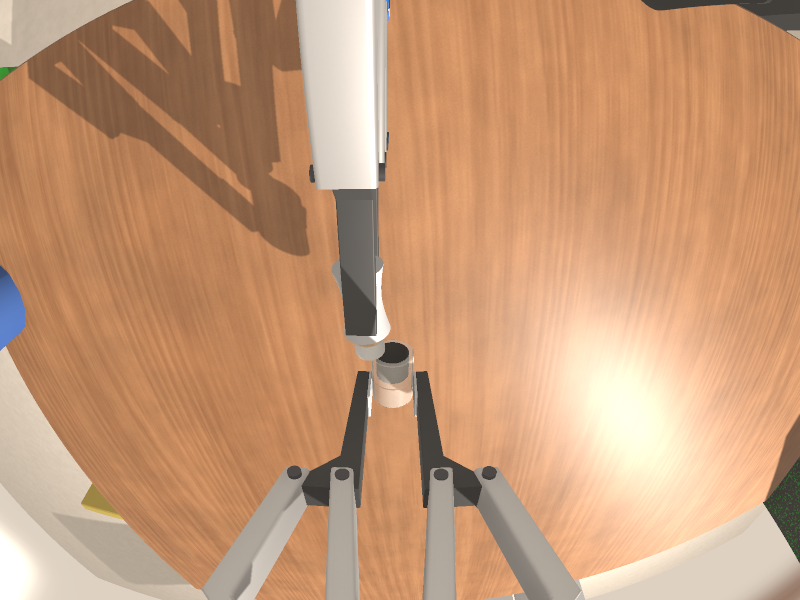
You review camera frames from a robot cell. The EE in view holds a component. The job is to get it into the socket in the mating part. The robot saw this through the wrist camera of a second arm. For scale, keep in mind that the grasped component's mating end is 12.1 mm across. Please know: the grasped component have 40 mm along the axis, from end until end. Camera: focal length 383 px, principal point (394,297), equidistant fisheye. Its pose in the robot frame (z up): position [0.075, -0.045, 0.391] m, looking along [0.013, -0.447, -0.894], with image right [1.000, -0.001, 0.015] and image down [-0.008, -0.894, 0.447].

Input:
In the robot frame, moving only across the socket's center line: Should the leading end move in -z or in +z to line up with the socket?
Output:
-z

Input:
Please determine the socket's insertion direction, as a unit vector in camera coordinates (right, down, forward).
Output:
[0.00, 0.85, 0.53]

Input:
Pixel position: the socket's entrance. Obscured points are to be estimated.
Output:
(392,352)

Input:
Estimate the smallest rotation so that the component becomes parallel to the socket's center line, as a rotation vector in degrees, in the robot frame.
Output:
[-2, 0, -5]

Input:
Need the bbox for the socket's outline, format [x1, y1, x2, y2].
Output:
[375, 342, 409, 363]

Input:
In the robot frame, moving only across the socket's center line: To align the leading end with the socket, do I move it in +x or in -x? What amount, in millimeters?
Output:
+x, 9 mm

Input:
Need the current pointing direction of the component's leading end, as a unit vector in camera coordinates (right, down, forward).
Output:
[0.08, 0.82, 0.56]

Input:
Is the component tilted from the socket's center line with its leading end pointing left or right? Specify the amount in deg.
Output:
right, 5 deg

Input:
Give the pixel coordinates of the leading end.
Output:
(370,350)

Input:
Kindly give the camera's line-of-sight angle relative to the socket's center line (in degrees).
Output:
50 deg

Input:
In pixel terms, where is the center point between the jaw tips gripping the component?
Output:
(363,312)

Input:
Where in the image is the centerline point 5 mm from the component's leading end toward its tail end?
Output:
(369,341)
